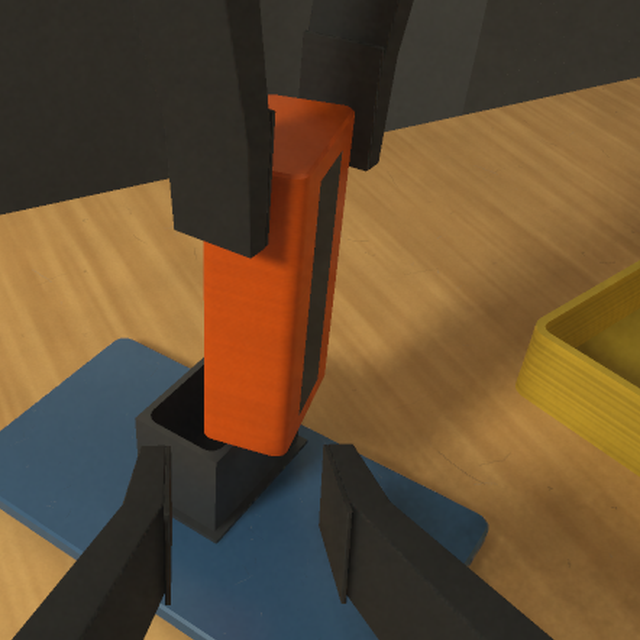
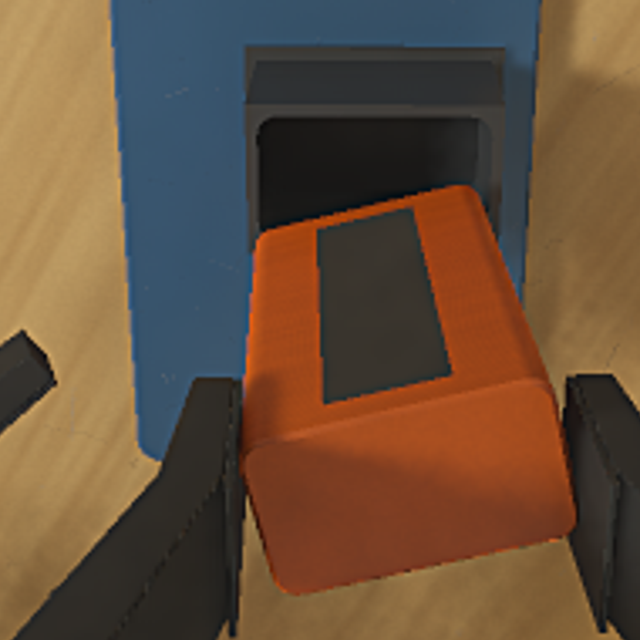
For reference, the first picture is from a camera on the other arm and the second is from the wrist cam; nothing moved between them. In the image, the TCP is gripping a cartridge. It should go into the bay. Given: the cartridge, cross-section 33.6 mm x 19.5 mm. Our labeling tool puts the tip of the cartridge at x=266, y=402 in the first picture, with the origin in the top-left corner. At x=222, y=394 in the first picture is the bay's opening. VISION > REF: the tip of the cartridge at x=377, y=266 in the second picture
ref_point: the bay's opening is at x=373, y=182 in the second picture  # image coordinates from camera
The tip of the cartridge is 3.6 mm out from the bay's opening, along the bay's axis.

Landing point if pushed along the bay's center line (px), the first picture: x=265, y=413
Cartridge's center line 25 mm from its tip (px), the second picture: x=387, y=334
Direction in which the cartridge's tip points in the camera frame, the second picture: [-0.01, -0.37, 0.93]
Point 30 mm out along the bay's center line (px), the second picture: x=374, y=261
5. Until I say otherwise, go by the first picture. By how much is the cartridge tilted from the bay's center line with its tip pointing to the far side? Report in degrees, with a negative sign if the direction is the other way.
-3
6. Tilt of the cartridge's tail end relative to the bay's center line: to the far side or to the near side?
Far side
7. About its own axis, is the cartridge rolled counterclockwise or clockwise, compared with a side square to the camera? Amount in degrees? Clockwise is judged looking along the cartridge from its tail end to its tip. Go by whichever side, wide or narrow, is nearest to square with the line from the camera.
Clockwise, 17°
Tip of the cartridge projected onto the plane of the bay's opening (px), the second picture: x=377, y=257
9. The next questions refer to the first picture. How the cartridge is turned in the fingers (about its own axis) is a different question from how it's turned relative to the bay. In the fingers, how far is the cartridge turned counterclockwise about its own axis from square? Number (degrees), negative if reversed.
14
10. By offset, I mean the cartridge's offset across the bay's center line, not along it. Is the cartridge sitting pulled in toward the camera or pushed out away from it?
Pulled in toward the camera, 6 mm.
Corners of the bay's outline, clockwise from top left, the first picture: x=145, y=417, x=229, y=341, x=295, y=373, x=214, y=455
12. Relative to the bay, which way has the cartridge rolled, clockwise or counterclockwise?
Counterclockwise
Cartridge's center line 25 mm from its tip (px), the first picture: x=271, y=314
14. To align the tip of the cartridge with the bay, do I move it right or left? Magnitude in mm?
Left, 11 mm
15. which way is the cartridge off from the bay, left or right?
right
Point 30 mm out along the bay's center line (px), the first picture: x=225, y=294
